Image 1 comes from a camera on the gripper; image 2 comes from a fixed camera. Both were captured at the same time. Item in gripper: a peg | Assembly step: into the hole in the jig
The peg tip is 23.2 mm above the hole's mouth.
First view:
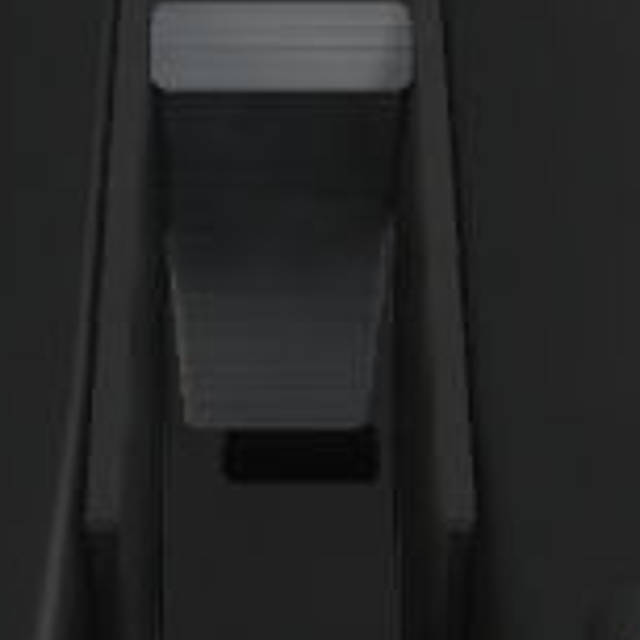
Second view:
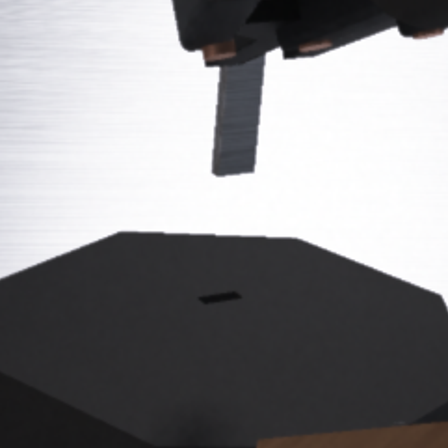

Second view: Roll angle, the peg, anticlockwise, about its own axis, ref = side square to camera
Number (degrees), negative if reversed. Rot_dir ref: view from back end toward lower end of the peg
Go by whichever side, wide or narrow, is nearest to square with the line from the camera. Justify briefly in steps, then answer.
Across its lower end, its midline runs from [213, 175] to [252, 170]
Square to the camera, that would run from [210, 170] to [255, 174]
So it's rolled about 31° anticlockwise
Answer: 31

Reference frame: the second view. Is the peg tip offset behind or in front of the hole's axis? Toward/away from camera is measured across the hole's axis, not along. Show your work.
Lower end at [232, 172], hole at [220, 297]
Gap along the axis ≈ 23.2 mm
Pushed straight in, it lands at [220, 305]
Its miss has a component of 7.3 px toward the viewer
Scale that way ≈ 2.65 px/mm
Offset = 7.3 / 2.65 = 2.8 mm
Answer: in front

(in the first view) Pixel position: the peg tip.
[275, 395]

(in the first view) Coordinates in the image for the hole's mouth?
[301, 453]

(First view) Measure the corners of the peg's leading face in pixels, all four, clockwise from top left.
[185, 363], [365, 364], [366, 428], [184, 428]

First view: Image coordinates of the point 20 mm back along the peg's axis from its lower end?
[277, 258]

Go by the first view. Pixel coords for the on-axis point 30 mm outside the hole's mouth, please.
[308, 290]

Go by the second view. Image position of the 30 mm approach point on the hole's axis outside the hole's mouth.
[235, 125]

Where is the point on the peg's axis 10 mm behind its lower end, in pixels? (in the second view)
[238, 112]

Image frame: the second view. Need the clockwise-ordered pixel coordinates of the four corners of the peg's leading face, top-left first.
[209, 172], [248, 167], [256, 172], [217, 177]

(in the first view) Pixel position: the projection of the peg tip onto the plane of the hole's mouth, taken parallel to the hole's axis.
[274, 507]
